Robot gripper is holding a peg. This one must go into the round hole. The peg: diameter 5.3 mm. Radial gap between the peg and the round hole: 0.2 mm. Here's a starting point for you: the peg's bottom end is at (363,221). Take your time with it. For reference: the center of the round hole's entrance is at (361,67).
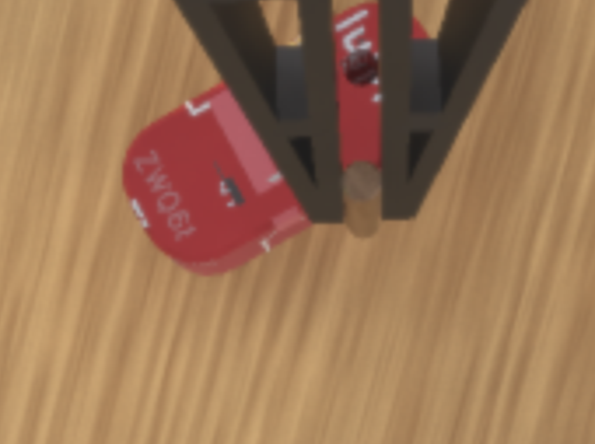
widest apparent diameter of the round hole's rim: 38 px
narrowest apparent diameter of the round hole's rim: 36 px
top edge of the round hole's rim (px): (361,48)
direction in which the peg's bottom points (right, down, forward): [0.04, -0.11, 0.99]

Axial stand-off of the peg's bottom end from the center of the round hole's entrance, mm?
Can't tell exactly from nearly end-on: about 0 to 20 mm. A look from the side would help.
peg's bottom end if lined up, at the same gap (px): (361,59)
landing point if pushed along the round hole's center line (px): (363,226)
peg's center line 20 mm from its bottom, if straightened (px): (362,200)

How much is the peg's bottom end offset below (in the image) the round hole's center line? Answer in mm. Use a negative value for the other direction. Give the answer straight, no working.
+24.3

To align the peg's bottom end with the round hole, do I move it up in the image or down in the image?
up
